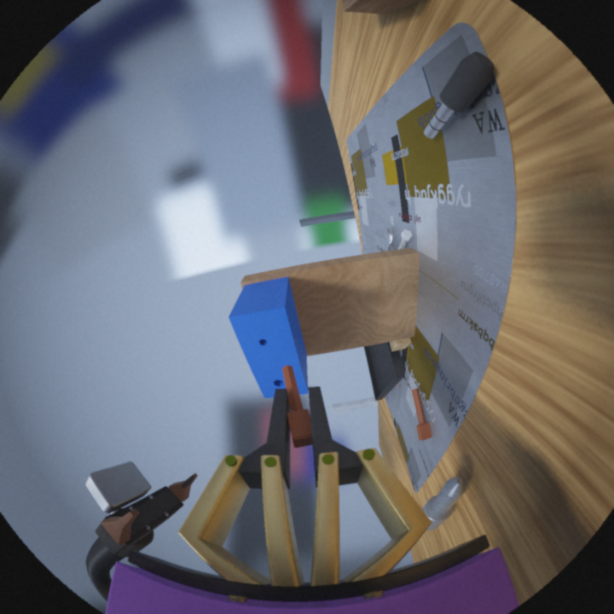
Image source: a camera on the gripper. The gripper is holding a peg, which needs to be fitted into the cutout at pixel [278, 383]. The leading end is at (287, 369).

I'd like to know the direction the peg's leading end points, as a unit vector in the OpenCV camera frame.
[-0.20, -0.45, 0.87]
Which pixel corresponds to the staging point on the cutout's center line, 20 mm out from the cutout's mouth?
(276, 405)
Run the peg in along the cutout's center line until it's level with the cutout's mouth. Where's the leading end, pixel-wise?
(288, 356)
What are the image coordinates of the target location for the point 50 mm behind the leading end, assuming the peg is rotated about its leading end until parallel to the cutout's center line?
(284, 444)
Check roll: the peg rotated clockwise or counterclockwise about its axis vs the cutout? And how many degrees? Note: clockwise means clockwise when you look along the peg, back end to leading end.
Hard to tell from this view: somewhere between 36° clockwise and 0°. A closer look or another angle would help.
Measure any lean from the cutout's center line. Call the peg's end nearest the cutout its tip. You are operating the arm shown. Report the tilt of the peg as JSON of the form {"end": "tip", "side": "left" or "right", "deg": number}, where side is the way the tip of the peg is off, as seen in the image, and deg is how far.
{"end": "tip", "side": "left", "deg": 10}
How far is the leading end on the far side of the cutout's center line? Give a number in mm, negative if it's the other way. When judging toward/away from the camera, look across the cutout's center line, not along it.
-26.2
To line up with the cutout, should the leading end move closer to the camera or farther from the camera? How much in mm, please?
Farther, 26.2 mm
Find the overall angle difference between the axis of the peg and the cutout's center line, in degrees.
11°
